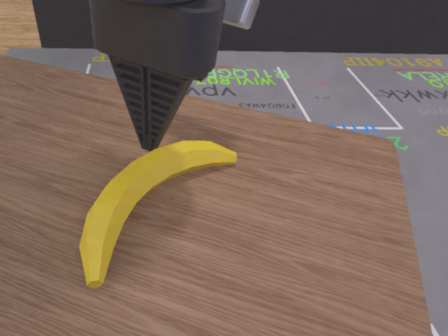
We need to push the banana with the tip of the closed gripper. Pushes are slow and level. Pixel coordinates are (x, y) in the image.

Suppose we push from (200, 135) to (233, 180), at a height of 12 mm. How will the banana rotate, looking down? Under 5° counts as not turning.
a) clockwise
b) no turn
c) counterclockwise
a

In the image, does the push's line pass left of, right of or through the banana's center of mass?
Right of it

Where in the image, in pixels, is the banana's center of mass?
(147, 184)

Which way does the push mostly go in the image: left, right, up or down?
down
